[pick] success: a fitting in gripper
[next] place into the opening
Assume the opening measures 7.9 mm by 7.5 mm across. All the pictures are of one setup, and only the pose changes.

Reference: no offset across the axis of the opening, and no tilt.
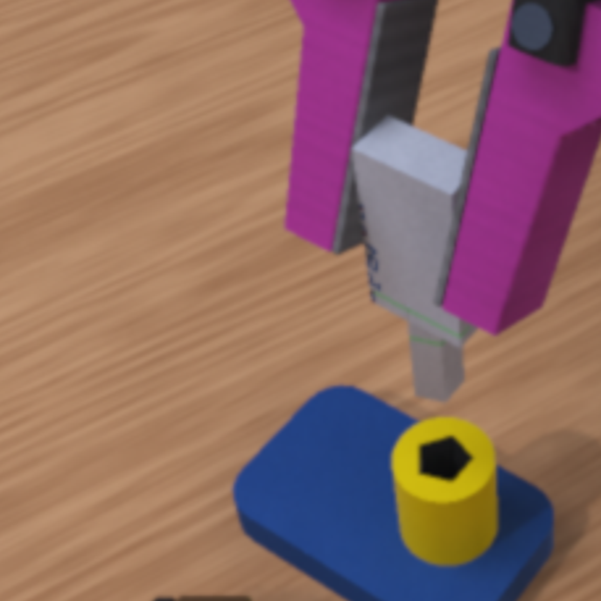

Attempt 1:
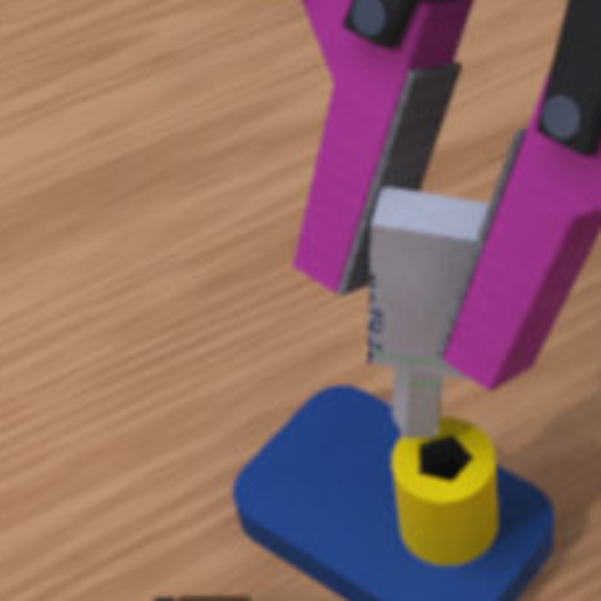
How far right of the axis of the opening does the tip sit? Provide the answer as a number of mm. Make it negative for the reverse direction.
-3
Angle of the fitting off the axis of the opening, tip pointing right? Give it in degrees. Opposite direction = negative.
-6
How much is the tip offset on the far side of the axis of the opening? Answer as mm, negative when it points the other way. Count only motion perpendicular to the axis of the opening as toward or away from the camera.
4
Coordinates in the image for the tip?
[417, 421]
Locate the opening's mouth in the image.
[443, 458]
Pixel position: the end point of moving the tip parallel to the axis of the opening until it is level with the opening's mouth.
[418, 436]
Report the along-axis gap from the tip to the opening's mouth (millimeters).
3

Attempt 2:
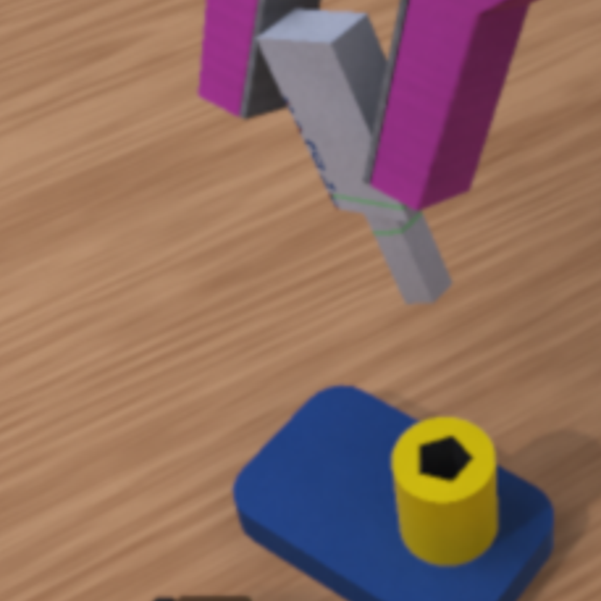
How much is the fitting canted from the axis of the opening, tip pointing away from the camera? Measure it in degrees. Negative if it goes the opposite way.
-14
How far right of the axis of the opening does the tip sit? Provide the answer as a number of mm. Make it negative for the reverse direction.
0
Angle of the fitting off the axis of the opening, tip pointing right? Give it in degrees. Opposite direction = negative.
16
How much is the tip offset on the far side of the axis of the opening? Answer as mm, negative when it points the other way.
11
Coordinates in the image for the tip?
[427, 290]
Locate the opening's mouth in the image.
[443, 458]
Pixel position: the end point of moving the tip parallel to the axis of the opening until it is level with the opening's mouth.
[436, 397]
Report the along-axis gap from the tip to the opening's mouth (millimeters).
23

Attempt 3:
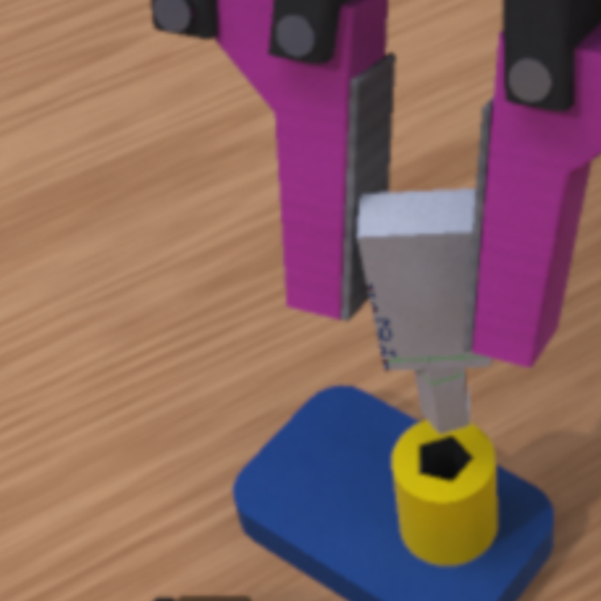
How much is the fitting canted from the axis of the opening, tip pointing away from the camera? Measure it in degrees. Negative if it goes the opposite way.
3
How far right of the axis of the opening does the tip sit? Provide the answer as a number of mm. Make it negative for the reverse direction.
1
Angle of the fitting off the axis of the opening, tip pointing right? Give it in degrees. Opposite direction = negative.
3
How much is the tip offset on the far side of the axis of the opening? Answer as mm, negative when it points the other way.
1
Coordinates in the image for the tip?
[448, 414]
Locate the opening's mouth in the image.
[443, 458]
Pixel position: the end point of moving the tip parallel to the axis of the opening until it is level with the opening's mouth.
[451, 449]
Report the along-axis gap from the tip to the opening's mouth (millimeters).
8

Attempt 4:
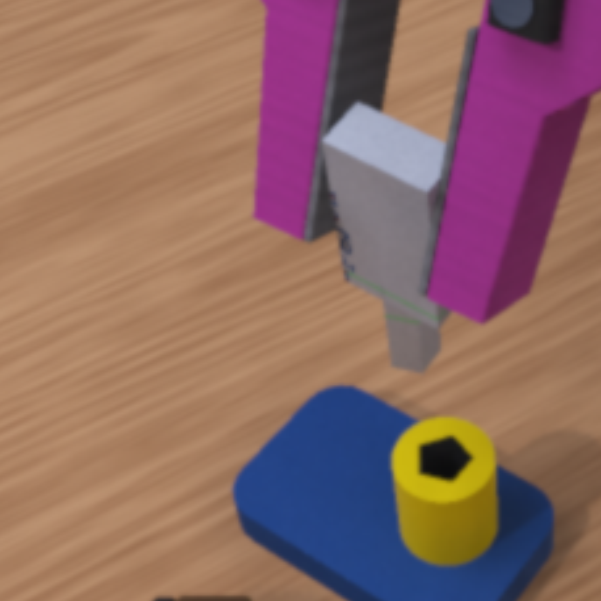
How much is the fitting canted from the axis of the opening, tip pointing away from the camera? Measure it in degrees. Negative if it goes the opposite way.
7
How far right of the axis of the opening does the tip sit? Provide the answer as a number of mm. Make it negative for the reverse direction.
-3
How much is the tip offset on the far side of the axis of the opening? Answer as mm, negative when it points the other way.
1
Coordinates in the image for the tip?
[413, 352]
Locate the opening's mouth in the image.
[443, 458]
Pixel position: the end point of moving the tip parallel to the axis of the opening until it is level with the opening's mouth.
[423, 453]
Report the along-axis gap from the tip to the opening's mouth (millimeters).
21

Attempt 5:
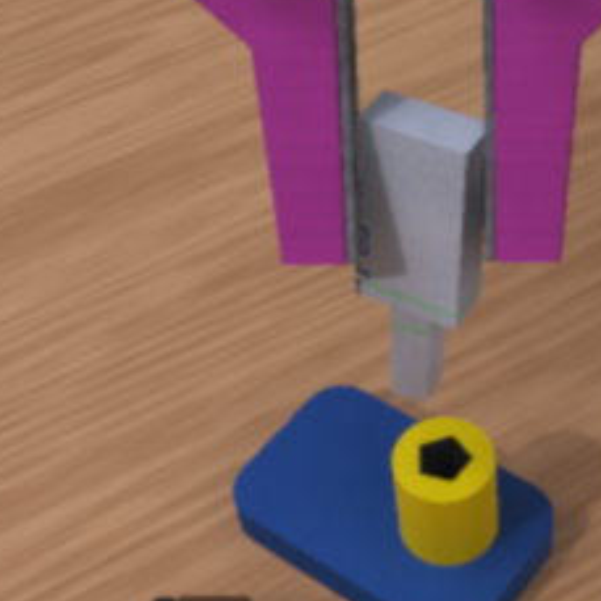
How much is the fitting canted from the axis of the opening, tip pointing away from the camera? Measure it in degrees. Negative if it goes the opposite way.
-6
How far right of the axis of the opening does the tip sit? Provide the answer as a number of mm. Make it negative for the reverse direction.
-3
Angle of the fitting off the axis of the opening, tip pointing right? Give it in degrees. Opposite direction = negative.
-6
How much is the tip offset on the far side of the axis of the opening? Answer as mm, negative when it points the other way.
-2
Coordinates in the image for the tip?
[414, 382]
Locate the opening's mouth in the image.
[443, 458]
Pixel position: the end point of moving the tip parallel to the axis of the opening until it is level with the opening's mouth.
[423, 471]
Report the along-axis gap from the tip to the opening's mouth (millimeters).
19

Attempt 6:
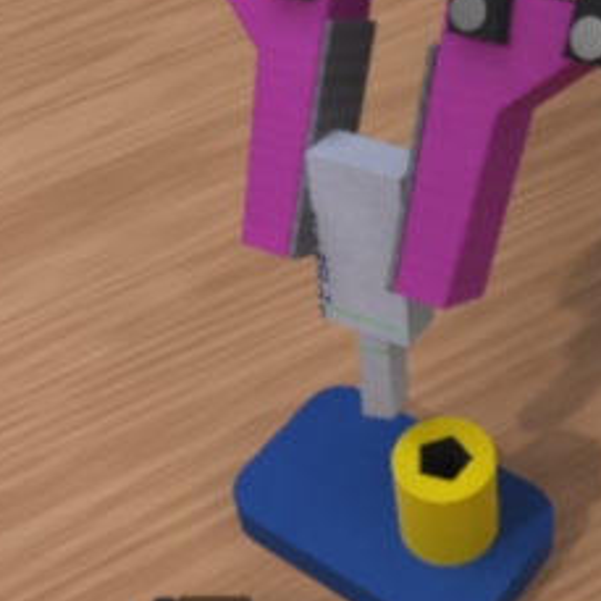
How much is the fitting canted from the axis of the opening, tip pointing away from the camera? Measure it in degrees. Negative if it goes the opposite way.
-11
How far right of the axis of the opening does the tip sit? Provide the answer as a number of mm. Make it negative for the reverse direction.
-7
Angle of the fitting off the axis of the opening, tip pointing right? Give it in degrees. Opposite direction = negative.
-2
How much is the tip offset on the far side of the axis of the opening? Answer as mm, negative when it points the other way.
6
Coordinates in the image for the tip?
[383, 404]
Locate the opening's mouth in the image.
[443, 458]
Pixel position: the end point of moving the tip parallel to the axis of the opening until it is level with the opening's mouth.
[386, 426]
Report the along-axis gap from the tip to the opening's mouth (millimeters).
5
